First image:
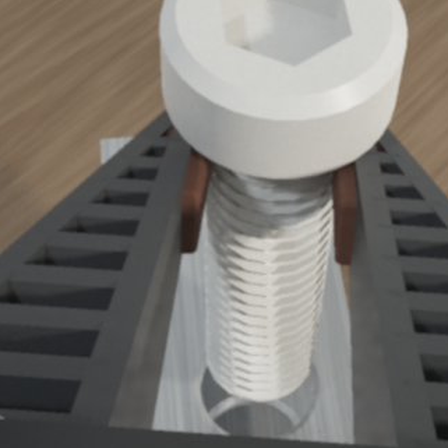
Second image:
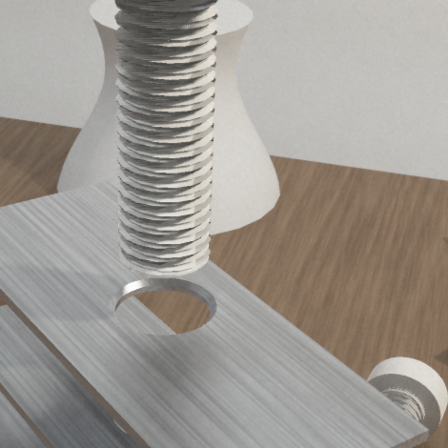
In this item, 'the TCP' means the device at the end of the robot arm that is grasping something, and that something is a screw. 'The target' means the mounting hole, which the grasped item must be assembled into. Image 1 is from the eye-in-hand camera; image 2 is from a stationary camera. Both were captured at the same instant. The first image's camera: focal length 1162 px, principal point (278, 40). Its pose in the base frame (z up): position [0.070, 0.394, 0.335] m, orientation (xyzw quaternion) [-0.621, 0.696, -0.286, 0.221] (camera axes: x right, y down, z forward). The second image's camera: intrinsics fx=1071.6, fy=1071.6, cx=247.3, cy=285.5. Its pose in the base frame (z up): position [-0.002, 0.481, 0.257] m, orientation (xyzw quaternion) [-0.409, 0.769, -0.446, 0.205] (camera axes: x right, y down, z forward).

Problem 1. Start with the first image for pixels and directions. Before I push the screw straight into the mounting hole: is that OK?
Yes. It's lined up and straight, so slide it straight in.
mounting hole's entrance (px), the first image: (256, 383)
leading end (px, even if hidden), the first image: (259, 352)
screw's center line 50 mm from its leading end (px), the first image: (271, 193)
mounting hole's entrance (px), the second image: (163, 305)
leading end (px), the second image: (164, 256)
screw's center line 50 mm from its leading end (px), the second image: (166, 28)
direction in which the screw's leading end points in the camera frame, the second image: [-0.05, 0.85, 0.52]
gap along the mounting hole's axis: 12.3 mm
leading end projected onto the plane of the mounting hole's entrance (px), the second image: (163, 304)
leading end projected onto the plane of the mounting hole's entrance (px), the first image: (257, 383)

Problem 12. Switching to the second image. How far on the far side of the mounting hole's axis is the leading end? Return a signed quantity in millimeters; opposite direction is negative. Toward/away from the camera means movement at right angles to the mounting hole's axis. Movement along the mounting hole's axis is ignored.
0.2
